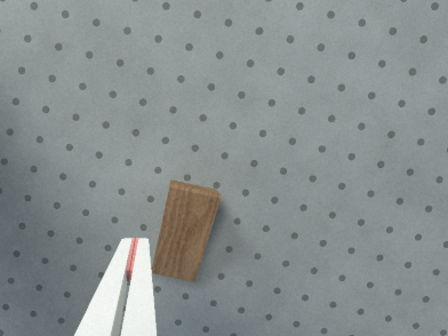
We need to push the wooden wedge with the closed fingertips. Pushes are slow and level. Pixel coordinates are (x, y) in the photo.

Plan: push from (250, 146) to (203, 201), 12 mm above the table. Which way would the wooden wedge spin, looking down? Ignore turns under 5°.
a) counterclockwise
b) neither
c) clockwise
b
